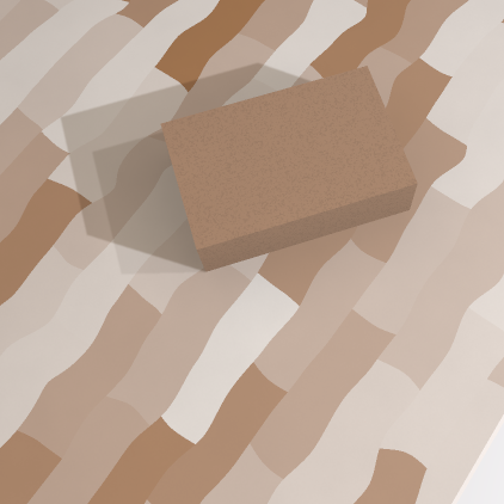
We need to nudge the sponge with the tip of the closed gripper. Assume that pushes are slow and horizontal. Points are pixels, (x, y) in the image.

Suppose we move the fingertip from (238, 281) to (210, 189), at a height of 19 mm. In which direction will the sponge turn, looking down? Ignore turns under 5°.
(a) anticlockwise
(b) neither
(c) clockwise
c

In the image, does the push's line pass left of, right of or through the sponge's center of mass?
Left of it

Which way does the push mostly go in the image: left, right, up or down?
up
